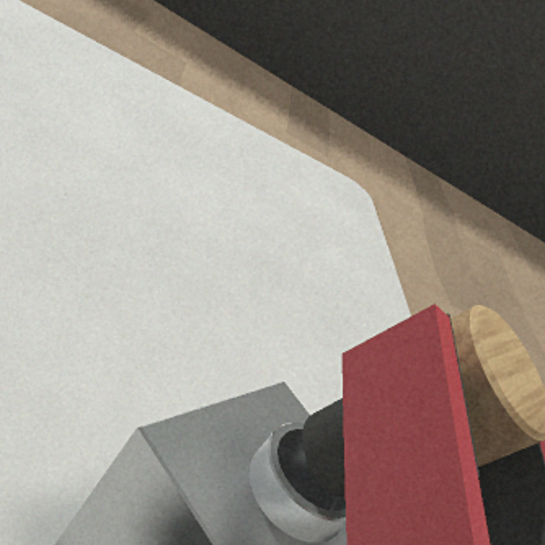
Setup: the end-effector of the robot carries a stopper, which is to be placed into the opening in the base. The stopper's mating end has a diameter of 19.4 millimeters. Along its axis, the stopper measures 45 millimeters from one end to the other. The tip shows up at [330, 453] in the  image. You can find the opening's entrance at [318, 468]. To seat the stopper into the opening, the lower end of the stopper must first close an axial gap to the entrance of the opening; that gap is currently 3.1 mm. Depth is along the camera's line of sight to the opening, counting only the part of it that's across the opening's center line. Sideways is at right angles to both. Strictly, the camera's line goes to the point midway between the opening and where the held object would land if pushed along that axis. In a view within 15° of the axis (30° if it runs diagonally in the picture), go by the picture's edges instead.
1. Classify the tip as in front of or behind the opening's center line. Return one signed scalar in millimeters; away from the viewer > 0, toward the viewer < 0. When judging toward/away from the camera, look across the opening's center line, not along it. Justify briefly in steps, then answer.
Tip at [330, 453], opening at [318, 468]
Gap along the axis ≈ 3.1 mm
Pushed straight in, it lands at [322, 462]
Its miss has a component of 7.2 px away from the viewer
Scale that way ≈ 2.95 px/mm
Offset = 7.2 / 2.95 = 2.4 mm
Answer: 2.4
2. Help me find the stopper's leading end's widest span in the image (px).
89
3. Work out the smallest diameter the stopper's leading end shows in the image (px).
46
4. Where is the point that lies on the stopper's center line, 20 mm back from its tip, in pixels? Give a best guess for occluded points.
[407, 418]
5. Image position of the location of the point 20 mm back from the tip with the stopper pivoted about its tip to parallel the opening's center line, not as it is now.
[385, 393]
